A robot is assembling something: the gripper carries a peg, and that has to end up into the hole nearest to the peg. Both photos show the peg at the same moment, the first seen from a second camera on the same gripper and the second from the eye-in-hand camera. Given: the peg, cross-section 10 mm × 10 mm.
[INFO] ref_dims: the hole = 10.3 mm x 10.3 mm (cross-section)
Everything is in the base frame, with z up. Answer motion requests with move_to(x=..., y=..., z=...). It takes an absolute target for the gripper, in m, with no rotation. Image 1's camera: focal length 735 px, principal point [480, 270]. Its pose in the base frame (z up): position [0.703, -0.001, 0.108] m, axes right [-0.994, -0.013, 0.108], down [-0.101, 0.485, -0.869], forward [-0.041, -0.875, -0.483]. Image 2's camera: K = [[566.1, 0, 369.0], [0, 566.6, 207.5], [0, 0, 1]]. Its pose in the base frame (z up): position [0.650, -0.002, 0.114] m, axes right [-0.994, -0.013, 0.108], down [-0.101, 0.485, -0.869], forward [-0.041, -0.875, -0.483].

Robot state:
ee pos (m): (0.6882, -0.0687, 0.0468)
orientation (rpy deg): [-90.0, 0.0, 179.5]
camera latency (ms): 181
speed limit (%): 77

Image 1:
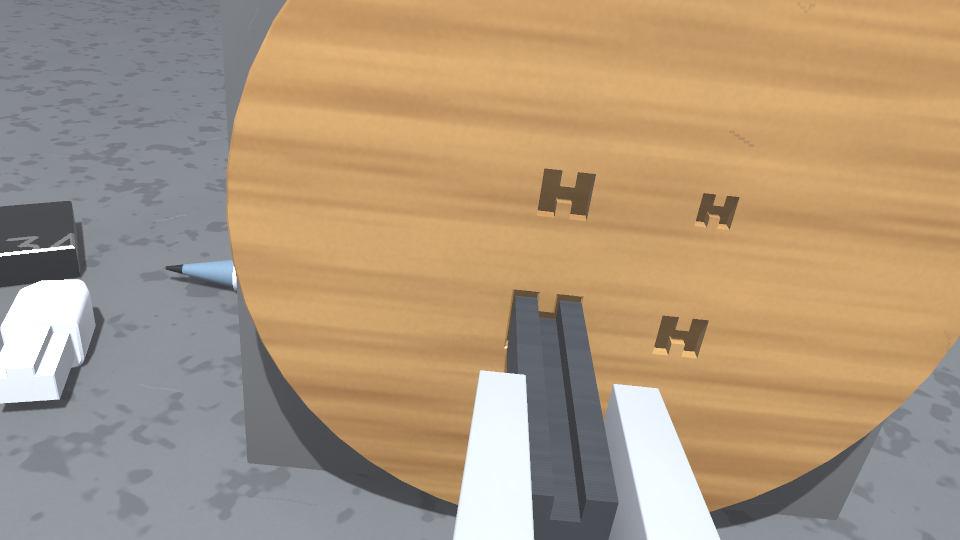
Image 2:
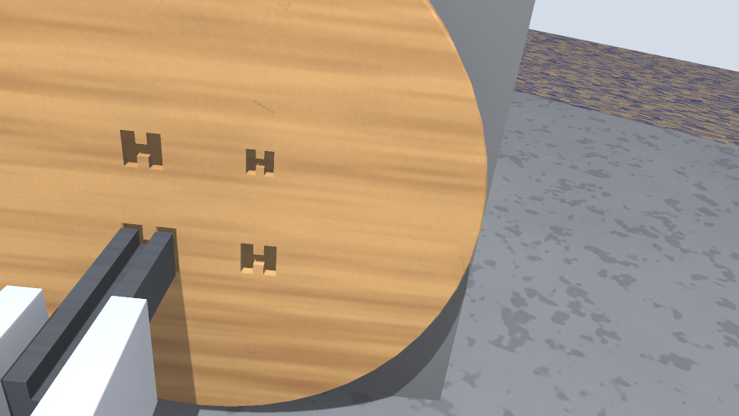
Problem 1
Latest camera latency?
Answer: 181 ms
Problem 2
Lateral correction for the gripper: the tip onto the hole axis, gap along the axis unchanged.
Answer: move_to(x=0.6882, y=-0.0687, z=0.0467)
